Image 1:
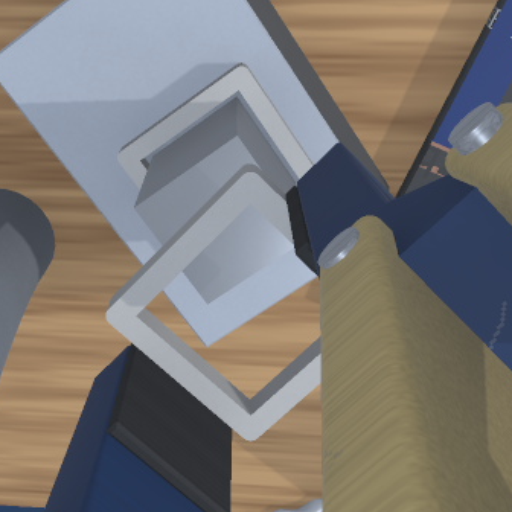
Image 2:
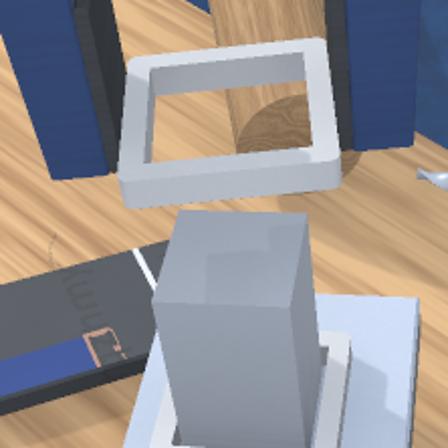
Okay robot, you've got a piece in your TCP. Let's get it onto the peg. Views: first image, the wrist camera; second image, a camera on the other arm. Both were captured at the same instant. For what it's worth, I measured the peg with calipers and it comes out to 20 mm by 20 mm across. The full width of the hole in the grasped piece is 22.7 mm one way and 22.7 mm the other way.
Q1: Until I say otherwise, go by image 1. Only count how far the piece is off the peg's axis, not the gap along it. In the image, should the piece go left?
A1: Yes
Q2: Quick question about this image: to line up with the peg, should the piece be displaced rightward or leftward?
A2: It should be displaced leftward.
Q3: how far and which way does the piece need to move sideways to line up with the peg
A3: 4.2 mm left
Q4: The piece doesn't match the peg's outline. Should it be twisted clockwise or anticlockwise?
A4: clockwise
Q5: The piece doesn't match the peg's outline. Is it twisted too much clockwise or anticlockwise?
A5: anticlockwise
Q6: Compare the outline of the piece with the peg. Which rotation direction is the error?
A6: Counterclockwise
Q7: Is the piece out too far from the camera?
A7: Yes
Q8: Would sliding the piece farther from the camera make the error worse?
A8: Yes
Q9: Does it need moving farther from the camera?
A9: No.
